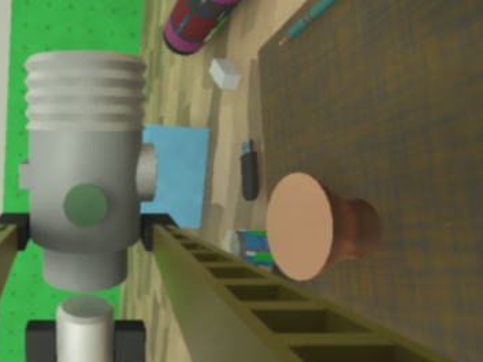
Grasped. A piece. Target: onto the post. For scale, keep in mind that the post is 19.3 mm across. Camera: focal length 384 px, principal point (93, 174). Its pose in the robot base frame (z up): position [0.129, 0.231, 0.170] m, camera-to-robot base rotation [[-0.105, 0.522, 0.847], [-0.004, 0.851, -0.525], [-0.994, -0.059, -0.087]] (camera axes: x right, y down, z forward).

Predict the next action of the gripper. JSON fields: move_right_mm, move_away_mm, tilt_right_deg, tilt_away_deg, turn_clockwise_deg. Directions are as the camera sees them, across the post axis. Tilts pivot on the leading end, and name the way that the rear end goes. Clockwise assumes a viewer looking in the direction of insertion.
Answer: {"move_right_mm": 0.3, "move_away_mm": -0.1, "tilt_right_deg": 0, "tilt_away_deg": 0, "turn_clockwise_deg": 0}
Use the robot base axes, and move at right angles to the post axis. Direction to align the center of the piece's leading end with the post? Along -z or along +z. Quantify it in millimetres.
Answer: -z, 0.3 mm
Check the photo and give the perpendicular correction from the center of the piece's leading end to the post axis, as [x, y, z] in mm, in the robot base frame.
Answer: [-0.1, 0.1, -0.3]
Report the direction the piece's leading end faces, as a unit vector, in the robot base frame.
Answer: [0.65, 0.76, -0.06]
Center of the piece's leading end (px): (85, 273)
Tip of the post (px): (85, 305)
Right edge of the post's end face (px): (109, 305)
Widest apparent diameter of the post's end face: 48 px
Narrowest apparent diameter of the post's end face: 24 px
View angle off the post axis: 62 deg
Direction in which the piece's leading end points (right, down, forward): [-0.01, 0.99, 0.15]
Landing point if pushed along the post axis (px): (84, 305)
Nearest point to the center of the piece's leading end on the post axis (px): (85, 273)
